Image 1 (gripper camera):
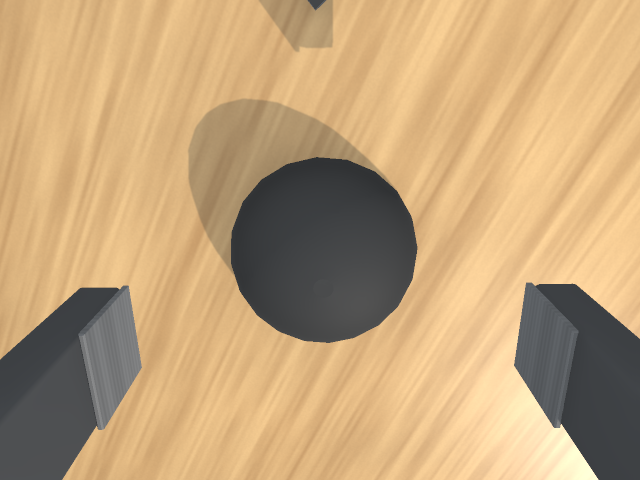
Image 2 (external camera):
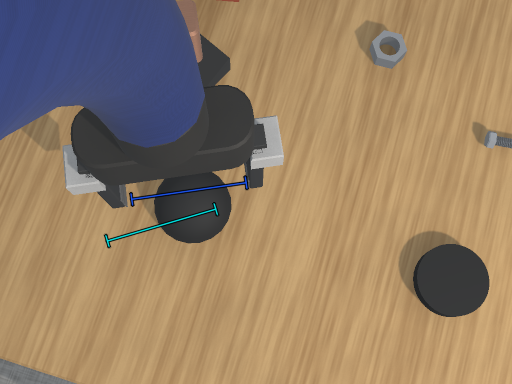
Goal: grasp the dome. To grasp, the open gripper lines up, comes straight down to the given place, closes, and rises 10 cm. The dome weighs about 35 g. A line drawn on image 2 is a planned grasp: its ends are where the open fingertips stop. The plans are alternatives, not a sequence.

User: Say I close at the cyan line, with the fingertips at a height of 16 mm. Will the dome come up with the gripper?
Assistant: No.

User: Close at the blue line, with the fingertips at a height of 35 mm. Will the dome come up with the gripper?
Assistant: No.
